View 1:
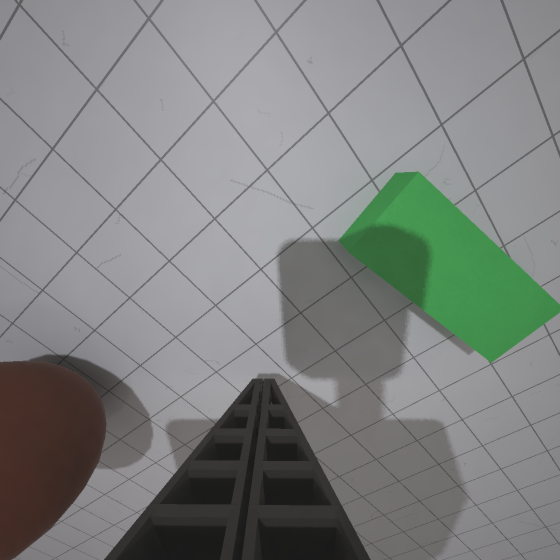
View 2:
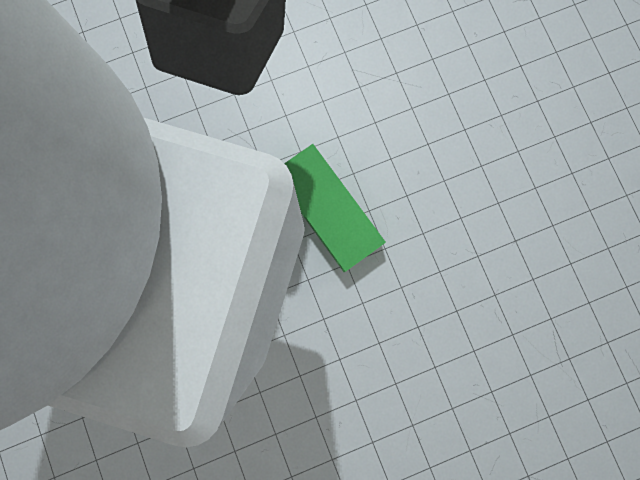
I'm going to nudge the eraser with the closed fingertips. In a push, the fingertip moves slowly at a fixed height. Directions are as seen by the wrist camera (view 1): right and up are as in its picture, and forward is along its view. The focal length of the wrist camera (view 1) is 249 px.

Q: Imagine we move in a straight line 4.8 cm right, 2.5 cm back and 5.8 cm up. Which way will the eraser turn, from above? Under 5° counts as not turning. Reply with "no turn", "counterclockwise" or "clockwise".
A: clockwise

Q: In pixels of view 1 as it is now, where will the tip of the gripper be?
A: [453, 193]

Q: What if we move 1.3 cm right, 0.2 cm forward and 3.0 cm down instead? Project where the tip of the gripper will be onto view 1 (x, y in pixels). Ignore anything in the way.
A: [302, 470]

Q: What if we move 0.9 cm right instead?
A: [290, 388]

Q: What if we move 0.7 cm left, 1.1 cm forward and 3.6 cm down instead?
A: [246, 466]
